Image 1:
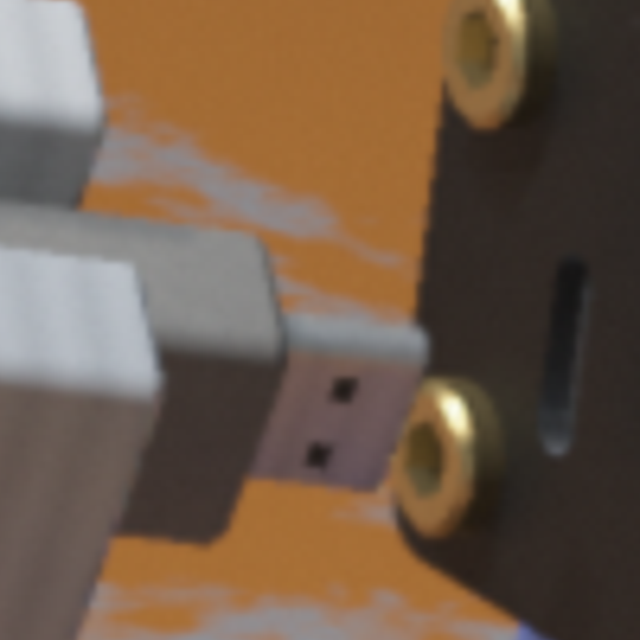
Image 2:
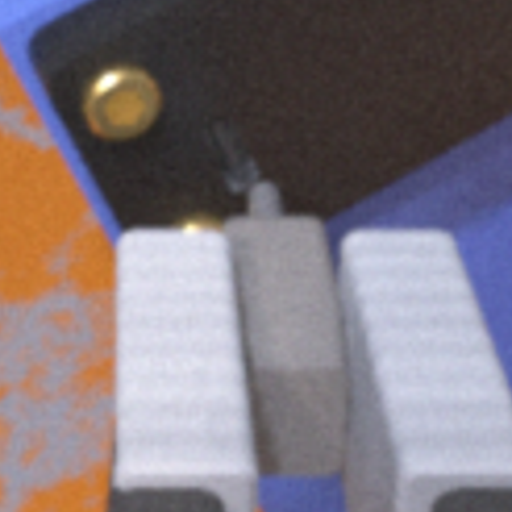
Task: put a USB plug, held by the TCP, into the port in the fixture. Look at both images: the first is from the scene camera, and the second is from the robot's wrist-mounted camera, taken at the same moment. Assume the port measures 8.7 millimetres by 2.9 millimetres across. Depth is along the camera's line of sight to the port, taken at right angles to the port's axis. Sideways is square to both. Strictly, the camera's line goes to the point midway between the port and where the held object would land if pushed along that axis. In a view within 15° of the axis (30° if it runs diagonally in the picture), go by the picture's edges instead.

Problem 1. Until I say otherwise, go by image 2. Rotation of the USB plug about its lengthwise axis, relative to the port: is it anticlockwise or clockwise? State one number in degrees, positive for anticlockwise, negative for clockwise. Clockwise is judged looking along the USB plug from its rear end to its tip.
-24
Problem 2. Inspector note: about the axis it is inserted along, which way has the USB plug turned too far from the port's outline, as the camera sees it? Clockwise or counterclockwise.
clockwise
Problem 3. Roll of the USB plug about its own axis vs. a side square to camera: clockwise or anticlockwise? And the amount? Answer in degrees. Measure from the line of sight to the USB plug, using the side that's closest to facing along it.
clockwise, 10°
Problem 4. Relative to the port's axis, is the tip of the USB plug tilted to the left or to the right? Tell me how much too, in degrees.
right, 15°
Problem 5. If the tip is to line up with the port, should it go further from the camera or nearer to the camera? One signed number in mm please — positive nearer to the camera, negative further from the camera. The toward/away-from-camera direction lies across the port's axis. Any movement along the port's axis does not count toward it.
+2.4
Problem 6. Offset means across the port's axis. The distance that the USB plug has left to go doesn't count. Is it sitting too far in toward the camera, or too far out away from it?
Too far out away from it
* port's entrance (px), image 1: [564, 353]
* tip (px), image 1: [401, 412]
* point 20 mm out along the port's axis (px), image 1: [153, 374]
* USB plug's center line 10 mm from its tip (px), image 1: [175, 383]
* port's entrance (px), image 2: [232, 155]
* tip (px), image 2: [262, 222]
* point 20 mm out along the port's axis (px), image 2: [321, 281]
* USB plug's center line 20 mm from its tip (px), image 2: [288, 381]
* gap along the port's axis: 7.2 mm
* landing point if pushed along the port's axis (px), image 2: [233, 179]
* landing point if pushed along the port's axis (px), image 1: [546, 404]
